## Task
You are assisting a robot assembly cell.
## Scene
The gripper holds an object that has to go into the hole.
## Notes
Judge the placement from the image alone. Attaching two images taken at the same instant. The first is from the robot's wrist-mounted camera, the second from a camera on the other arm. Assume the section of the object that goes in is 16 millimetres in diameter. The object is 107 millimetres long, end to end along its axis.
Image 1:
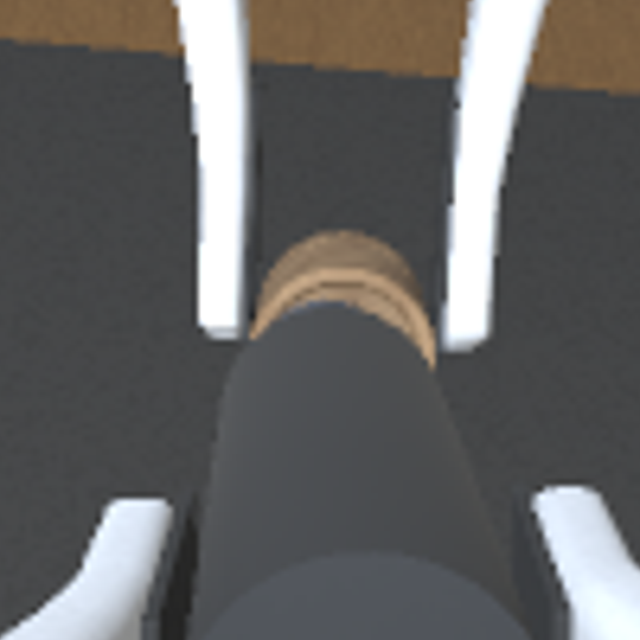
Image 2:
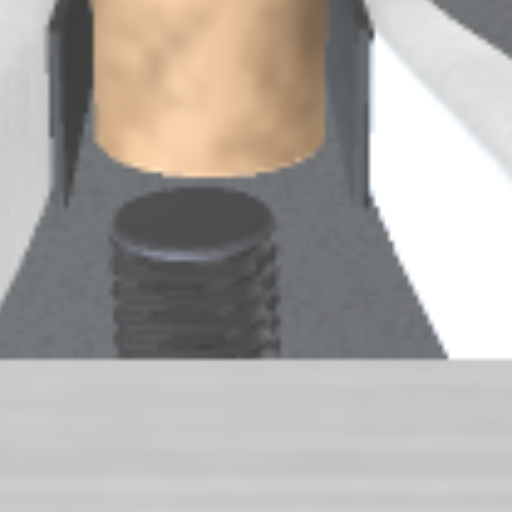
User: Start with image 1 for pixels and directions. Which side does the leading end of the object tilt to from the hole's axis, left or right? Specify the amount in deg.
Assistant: 1° left

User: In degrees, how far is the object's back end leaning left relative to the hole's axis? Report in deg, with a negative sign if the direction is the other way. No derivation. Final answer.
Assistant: -1

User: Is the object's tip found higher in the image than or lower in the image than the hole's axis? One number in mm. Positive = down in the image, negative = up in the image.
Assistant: -0.6

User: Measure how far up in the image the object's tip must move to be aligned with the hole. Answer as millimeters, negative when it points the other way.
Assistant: -0.6

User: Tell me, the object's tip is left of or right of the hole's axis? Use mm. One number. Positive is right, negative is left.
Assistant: -1.6

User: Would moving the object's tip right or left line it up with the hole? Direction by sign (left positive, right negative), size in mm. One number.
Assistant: -1.6

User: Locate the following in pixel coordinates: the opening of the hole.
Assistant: (341, 362)

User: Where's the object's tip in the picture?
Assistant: (326, 370)

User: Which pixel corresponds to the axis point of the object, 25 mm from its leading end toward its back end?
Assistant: (332, 419)

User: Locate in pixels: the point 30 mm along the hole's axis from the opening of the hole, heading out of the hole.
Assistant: (342, 419)

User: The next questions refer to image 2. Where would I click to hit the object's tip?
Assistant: (192, 215)

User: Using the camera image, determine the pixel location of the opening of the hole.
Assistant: (210, 136)

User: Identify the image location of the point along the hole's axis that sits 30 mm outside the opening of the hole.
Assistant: (211, 428)

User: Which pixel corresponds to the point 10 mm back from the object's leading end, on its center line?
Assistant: (196, 313)

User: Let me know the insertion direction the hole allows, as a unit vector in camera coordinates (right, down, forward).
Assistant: [-0.01, -0.97, -0.26]

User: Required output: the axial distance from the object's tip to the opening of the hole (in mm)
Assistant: 7.6

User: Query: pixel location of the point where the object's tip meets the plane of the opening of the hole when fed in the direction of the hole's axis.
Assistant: (191, 138)

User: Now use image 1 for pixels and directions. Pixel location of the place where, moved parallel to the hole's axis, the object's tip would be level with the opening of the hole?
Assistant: (327, 357)
